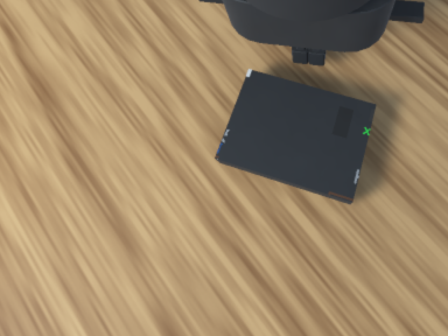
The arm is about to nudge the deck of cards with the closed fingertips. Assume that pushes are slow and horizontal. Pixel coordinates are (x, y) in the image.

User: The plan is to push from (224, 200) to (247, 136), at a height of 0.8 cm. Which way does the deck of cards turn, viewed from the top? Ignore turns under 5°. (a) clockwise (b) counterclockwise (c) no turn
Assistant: a
